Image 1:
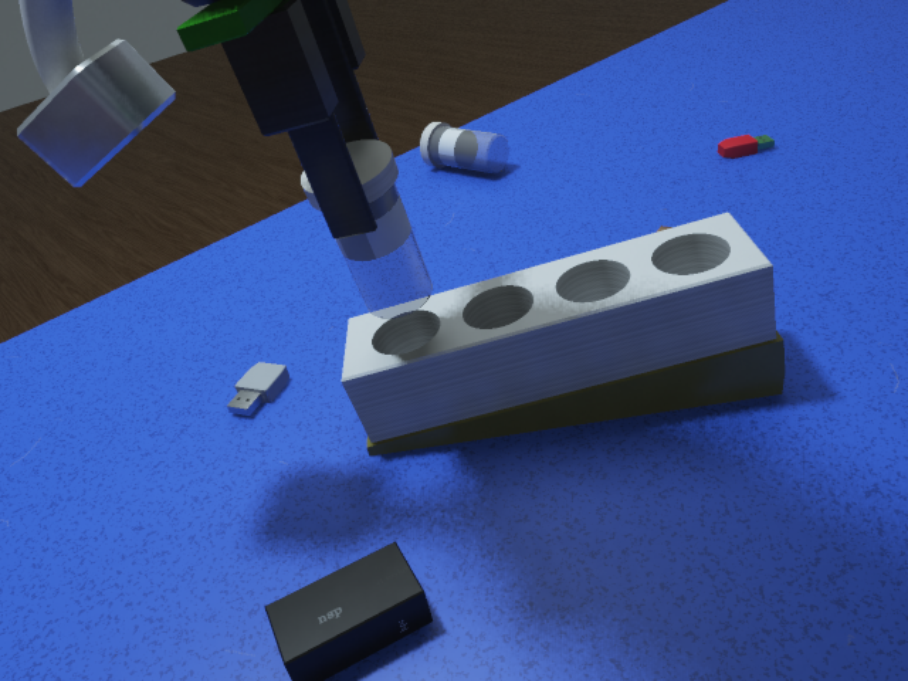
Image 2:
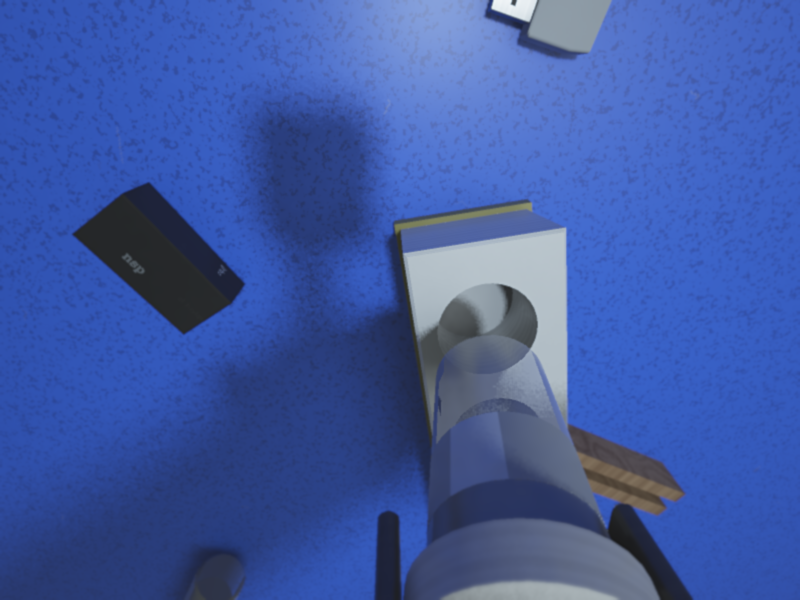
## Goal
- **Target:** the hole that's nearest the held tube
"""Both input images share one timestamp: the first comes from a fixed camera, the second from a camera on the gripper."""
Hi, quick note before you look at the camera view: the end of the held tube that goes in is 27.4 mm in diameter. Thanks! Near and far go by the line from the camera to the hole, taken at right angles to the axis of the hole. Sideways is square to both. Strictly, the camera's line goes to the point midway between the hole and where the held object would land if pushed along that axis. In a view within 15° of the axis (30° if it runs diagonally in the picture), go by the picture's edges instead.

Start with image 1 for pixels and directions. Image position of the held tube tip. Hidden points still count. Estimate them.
(400, 296)
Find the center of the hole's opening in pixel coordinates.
(405, 331)
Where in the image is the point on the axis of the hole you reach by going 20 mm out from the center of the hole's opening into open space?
(389, 292)
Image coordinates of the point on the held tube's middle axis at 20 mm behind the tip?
(383, 257)
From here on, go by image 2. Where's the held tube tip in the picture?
(489, 380)
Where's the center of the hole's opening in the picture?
(487, 330)
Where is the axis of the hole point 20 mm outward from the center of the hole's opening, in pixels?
(505, 365)
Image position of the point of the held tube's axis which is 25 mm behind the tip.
(500, 452)
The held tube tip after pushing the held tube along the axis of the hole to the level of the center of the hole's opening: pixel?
(474, 345)
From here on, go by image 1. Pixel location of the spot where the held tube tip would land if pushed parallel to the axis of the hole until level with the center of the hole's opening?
(415, 335)
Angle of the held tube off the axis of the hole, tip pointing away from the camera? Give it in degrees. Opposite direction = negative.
8
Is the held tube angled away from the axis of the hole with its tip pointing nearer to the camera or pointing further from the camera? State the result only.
Further
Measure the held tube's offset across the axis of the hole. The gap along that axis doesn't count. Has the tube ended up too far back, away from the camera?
No
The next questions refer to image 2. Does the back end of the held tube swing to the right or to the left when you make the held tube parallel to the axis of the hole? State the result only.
Right
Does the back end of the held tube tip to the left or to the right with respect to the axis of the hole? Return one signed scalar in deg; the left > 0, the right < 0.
8
